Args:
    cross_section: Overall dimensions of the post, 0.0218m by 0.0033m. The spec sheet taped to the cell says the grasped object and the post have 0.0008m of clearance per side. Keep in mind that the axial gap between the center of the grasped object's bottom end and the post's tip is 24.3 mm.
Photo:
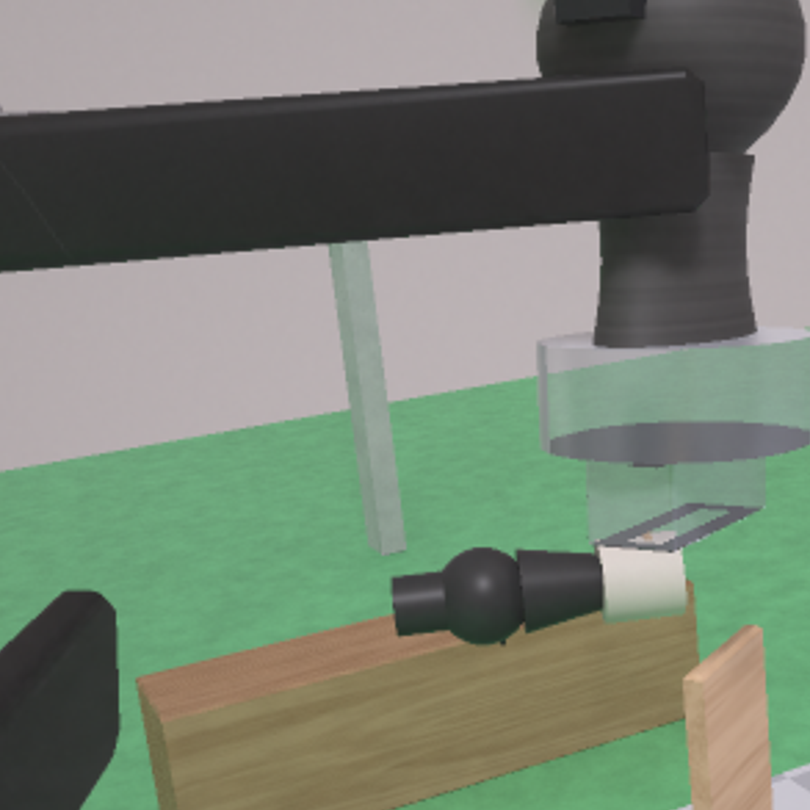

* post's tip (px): (723, 648)
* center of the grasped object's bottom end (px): (681, 525)
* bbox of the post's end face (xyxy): [689, 624, 755, 673]
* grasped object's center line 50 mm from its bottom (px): (673, 152)
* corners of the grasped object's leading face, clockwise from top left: (585, 545), (687, 502), (768, 507), (674, 553)
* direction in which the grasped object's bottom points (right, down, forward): [0.03, 0.98, 0.18]
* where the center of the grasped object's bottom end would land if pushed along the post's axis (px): (693, 689)
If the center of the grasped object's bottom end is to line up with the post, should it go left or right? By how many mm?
right, 5 mm
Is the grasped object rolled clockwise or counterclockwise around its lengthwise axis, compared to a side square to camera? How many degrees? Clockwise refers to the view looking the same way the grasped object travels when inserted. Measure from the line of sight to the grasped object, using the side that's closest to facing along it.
clockwise, 26°
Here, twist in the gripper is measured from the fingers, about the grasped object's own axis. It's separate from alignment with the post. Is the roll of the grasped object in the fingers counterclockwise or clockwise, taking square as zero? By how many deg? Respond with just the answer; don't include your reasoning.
clockwise, 22°
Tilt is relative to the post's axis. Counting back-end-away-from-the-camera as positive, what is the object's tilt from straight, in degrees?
5 degrees
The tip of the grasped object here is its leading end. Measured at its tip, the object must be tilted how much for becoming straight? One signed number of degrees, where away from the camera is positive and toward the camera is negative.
+5°
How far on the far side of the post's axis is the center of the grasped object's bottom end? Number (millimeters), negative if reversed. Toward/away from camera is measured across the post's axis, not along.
-15
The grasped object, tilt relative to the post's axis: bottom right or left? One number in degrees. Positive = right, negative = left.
-3
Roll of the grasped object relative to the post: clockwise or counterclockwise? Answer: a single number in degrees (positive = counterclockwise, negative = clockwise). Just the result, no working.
1
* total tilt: 6°
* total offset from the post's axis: 16 mm
